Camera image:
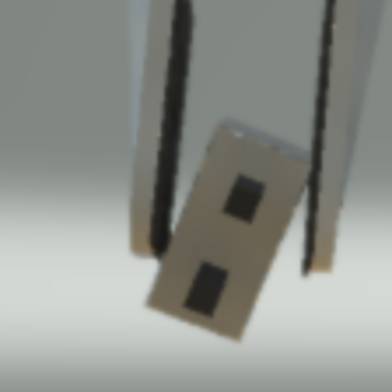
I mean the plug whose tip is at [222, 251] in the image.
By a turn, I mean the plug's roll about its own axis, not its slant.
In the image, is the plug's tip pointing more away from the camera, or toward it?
toward

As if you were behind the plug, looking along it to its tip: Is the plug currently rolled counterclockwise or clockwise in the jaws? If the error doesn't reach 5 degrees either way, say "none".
counterclockwise
